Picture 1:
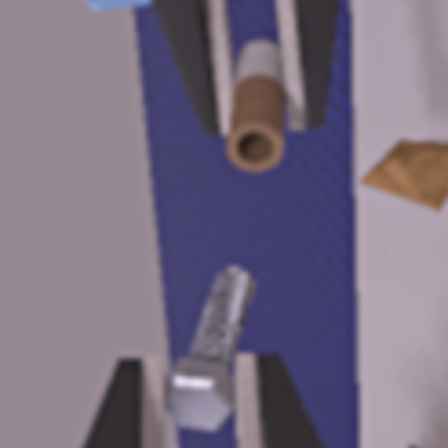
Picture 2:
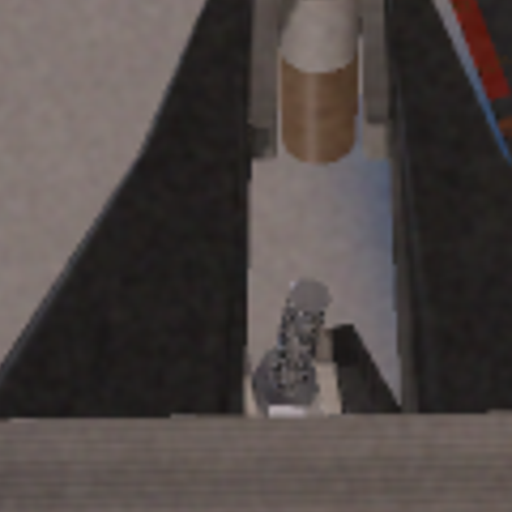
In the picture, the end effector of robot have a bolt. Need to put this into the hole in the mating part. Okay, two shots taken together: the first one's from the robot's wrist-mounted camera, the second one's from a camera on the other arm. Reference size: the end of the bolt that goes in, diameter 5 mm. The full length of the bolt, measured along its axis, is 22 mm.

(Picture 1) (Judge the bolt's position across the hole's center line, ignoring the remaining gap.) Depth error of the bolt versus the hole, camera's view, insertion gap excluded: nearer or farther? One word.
farther
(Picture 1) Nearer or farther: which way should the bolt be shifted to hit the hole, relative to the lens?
Nearer
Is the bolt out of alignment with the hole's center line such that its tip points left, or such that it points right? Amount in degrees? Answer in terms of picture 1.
Right, 9°
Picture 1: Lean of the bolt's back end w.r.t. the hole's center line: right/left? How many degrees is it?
Left, 9°
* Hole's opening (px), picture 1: (254, 147)
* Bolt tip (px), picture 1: (235, 282)
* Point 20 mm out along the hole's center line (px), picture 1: (248, 230)
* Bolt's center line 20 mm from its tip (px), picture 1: (199, 393)
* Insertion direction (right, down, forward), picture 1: [0.06, -0.63, 0.77]
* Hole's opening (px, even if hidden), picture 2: (319, 134)
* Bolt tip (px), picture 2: (309, 295)
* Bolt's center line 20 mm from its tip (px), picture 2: (285, 383)
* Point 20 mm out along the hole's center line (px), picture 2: (319, 249)
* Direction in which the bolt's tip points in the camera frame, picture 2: [0.17, -0.71, -0.68]
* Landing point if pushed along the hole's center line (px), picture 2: (308, 129)
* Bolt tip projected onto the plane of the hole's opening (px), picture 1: (247, 152)
